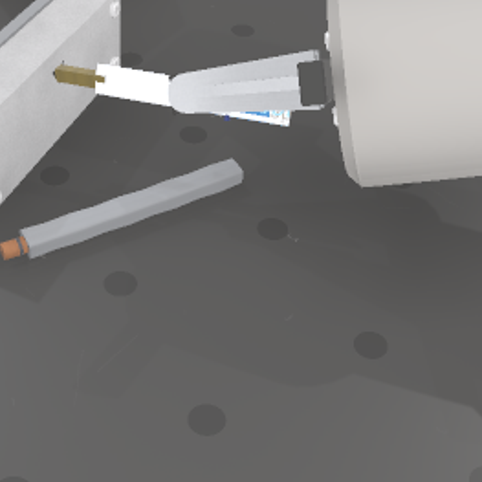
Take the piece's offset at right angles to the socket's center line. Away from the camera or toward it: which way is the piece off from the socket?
toward
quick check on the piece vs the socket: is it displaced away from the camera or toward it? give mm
toward the camera, 5.2 mm
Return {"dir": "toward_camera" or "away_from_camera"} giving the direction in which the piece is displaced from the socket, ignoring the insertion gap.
{"dir": "toward_camera"}
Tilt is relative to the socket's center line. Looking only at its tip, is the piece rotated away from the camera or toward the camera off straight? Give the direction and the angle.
Toward the camera, 7°
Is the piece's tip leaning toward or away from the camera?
It's leaning toward the camera.
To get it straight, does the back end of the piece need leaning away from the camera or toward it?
Toward the camera
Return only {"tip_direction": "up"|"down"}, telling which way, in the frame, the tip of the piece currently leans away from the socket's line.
{"tip_direction": "down"}
